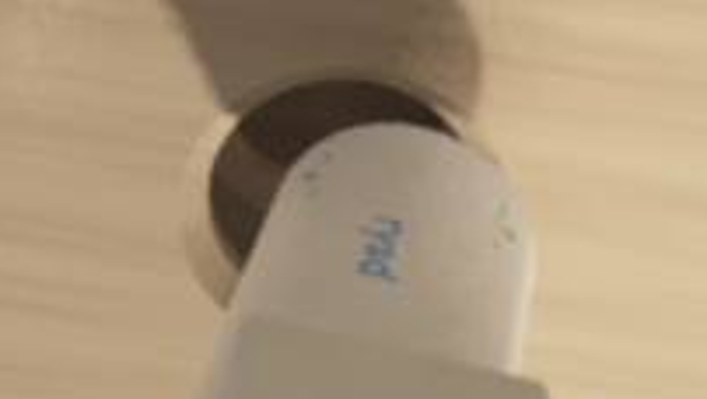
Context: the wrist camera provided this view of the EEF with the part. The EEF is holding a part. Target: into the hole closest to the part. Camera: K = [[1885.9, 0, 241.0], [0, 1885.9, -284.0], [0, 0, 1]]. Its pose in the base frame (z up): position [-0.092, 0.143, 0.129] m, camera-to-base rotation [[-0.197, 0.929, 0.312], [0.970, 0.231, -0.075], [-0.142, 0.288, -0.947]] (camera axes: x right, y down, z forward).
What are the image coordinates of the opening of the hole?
(343, 215)
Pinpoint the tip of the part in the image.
(402, 241)
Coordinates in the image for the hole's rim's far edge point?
(351, 331)
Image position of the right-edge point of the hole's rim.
(481, 207)
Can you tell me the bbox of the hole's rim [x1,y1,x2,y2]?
[205, 93, 481, 331]
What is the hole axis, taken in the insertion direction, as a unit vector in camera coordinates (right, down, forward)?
[0.03, -0.31, 0.95]
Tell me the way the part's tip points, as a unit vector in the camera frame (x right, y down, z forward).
[0.23, -0.28, 0.93]
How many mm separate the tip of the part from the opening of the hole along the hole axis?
4.5 mm
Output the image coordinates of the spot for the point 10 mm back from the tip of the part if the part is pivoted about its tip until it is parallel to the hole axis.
(410, 331)
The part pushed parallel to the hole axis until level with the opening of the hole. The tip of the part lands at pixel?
(399, 205)
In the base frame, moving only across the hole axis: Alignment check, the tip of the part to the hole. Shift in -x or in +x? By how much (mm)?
1.7 mm +x
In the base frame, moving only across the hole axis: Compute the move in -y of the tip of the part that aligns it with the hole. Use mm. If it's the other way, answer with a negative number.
3.7
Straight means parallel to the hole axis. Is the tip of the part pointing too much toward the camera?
No
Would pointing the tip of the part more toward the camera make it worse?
No
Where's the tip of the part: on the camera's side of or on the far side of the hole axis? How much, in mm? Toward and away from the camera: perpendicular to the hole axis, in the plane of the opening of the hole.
0.6 mm to the camera's side
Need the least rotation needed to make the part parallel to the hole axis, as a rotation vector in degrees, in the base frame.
[-12, -1, 0]
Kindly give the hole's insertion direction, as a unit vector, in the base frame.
[0.00, -0.12, -0.99]
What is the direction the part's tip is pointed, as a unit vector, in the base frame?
[-0.01, 0.09, -1.00]
